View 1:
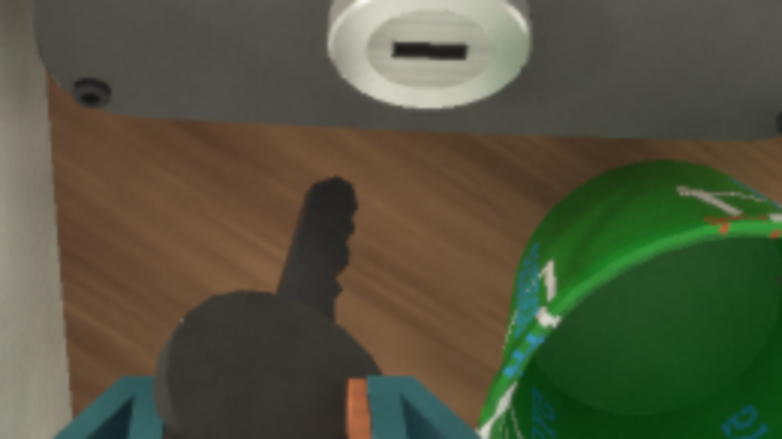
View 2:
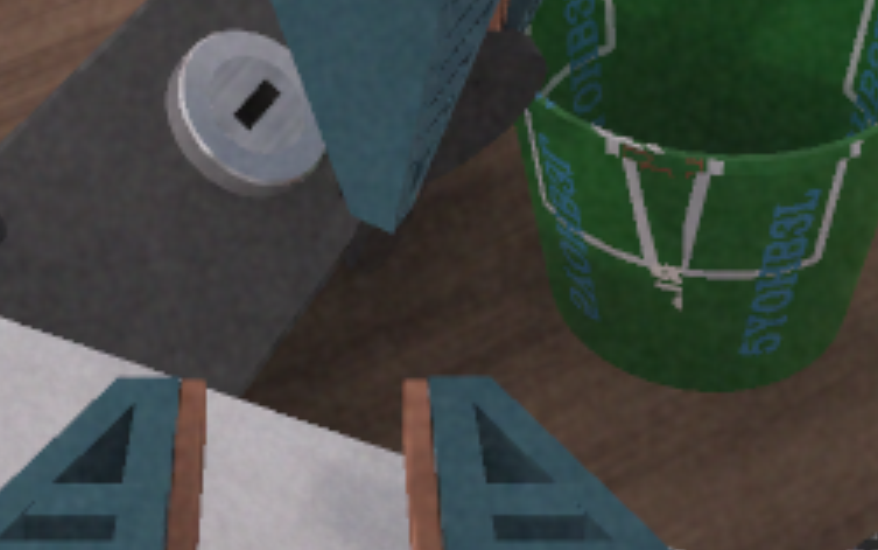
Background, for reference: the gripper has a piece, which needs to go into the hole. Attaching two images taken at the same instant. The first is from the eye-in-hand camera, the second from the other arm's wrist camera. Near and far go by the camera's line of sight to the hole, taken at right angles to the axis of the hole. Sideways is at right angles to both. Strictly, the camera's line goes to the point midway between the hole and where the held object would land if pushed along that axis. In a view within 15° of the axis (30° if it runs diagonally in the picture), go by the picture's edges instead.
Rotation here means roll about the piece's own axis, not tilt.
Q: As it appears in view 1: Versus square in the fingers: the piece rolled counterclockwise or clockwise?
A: clockwise
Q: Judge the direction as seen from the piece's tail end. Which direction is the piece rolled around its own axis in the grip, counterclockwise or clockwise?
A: clockwise
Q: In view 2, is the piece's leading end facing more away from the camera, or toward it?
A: away
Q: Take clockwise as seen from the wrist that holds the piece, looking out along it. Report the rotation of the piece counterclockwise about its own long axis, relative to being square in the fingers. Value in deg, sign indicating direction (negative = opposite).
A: -28
